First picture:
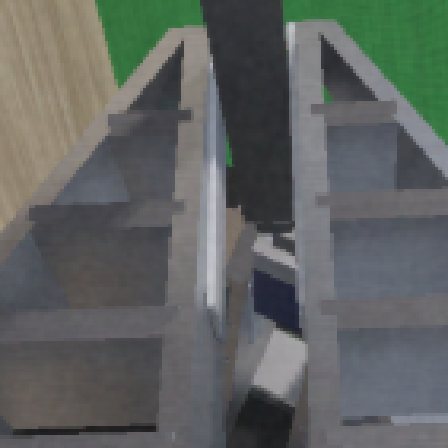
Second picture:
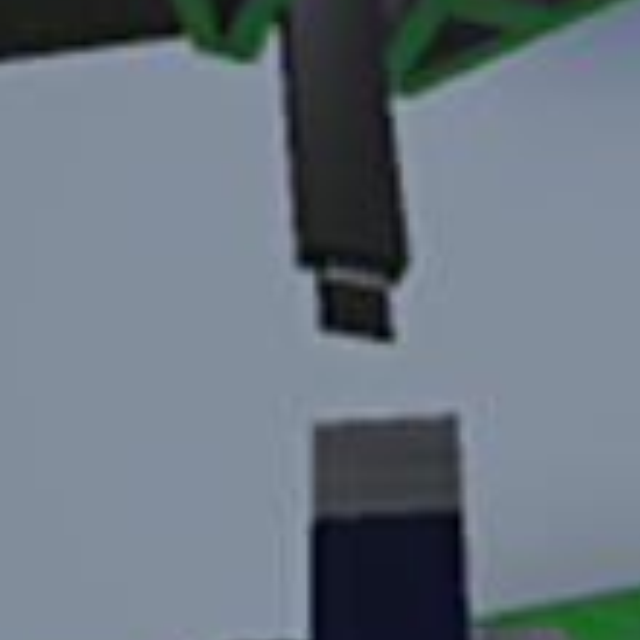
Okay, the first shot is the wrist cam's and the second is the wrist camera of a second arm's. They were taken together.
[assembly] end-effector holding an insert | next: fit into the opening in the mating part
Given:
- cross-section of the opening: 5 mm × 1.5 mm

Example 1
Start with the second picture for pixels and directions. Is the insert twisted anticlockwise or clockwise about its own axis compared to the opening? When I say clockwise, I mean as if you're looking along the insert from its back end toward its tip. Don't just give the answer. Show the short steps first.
Across its tip, its midline runs from (322, 326) to (397, 340)
Matched to the opening, that would run from (320, 337) to (399, 329)
So it's rolled about 25° anticlockwise
Final answer: Anticlockwise
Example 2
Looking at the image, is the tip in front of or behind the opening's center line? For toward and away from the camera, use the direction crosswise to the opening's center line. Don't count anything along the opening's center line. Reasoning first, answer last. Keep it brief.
The second picture: tip at (360, 333), opening at (388, 442)
The first picture: tip at (276, 230), opening at (290, 246)
Let g be the gap along the axis, d the offset away from the second picture's camera, and s the offset to the right in the second picture
s ≈ -1.5 mm
In the second picture it looks 6.1 mm out along the axis: 0.8 g - 0.6 d = 6.1
In the first picture it looks 1.6 mm out along the axis: 0.33 g + 0.9 d - 0.27 s = 1.6
Solving: g = 6.8 mm, d = -1.2 mm
Final answer: In front
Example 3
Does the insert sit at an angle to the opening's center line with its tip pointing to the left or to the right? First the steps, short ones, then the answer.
Tip at (360, 333)
20 mm back along its center line: (336, 86)
If it were straight, that would be at (358, 83)
The difference has a component of 22.3 px to the left
At about 16.27 px/mm, that's 22.3 / 16.27 = 1.4 mm
Its back end leans asin(1.4 / 20) = 4° that way, so its tip points to the right
Final answer: Right
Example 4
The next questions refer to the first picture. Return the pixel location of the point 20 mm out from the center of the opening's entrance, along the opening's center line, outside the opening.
(293, 177)
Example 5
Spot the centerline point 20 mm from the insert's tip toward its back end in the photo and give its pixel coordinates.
(264, 149)
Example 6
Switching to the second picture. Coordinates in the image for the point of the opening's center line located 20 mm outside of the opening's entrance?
(383, 175)
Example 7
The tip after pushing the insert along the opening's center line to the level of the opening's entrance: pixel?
(361, 430)
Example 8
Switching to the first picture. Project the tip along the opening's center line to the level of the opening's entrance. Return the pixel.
(275, 251)
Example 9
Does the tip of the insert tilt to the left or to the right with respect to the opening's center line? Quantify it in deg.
4° right
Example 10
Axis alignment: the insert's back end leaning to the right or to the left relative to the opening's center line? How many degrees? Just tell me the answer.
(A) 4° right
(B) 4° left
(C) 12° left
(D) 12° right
B
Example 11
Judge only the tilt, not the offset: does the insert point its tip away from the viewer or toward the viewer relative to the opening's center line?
Toward
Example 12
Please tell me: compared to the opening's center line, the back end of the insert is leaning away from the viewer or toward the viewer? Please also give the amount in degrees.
2° away
